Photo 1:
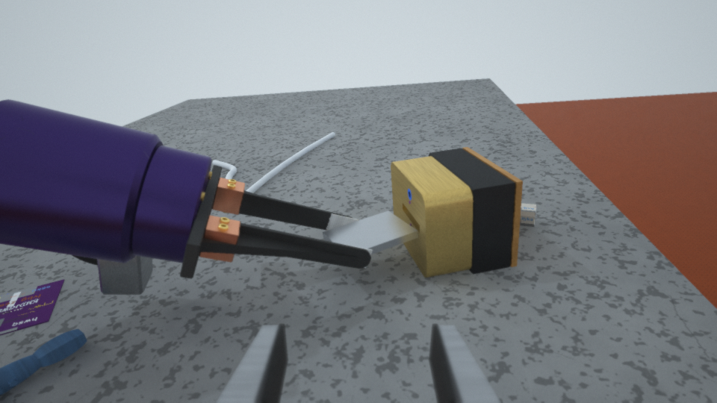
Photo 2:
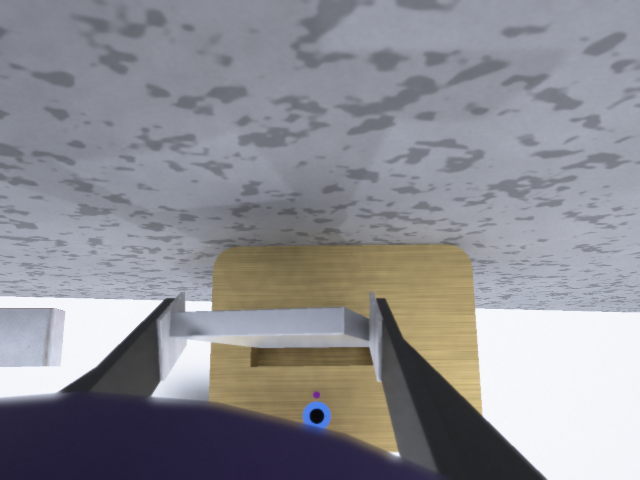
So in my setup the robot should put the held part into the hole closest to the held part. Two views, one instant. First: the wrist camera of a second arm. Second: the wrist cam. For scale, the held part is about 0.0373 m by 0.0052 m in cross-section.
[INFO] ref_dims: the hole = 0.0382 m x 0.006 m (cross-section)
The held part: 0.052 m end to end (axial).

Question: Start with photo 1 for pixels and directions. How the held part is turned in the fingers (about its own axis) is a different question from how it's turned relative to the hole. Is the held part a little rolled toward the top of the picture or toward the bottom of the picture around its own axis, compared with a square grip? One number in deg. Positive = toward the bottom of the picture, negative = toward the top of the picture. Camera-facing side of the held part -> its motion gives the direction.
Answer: 0

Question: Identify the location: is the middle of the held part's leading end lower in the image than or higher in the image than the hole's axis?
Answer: lower

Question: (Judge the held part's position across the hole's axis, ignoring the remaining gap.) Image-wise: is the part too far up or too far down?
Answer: Too far down

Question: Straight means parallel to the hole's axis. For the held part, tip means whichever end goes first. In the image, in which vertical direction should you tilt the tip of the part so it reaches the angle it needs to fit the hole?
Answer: Down

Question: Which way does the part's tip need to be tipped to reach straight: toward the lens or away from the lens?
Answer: Toward the lens, by 14°.

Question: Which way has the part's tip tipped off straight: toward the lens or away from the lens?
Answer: Away from the lens, by 14°.

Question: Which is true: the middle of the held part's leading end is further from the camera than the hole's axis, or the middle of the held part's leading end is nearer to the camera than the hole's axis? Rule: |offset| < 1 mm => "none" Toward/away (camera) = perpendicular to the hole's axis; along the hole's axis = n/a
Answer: further

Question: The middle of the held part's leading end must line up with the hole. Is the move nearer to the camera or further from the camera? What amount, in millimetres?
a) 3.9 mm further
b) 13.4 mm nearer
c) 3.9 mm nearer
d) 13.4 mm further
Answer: c
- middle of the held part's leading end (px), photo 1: (402, 223)
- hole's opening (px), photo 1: (410, 217)
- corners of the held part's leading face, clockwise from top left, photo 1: (388, 210), (418, 230), (418, 237), (389, 217)
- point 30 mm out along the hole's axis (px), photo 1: (367, 224)
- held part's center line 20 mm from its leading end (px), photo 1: (377, 232)
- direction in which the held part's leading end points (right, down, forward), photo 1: [0.88, -0.27, 0.38]
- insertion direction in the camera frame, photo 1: [0.98, -0.16, 0.14]
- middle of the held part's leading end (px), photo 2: (322, 338)
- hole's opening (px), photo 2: (316, 355)
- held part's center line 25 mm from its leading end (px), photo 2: (295, 331)
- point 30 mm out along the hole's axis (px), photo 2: (315, 353)
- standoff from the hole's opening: 5.2 mm
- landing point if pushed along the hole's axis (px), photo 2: (322, 338)
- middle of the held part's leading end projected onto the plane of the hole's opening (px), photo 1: (410, 222)
